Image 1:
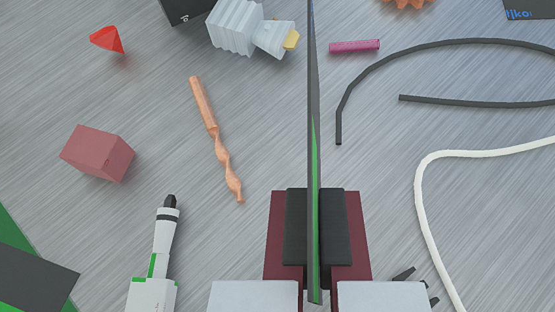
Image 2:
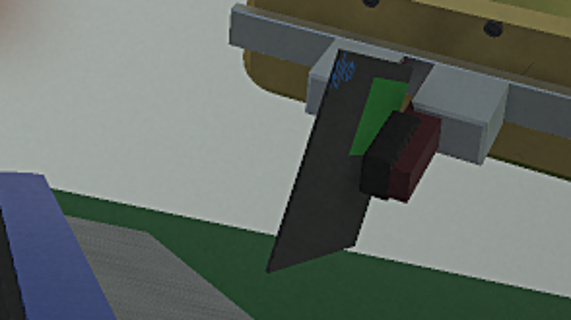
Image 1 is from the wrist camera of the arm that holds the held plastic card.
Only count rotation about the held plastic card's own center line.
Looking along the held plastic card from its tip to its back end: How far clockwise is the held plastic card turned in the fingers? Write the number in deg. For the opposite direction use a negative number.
4

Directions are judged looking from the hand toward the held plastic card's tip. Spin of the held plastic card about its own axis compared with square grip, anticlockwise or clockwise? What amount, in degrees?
anticlockwise, 4°

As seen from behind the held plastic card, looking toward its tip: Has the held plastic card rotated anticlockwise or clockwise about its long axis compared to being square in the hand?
anticlockwise
